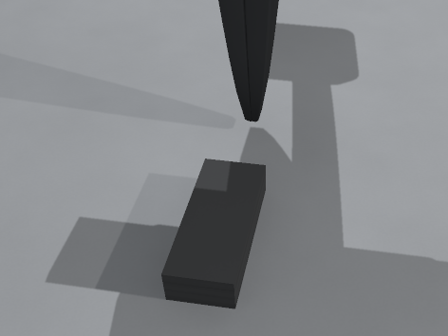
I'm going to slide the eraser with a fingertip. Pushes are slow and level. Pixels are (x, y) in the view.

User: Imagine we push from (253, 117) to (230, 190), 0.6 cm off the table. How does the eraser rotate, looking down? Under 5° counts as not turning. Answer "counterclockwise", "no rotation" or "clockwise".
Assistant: no rotation
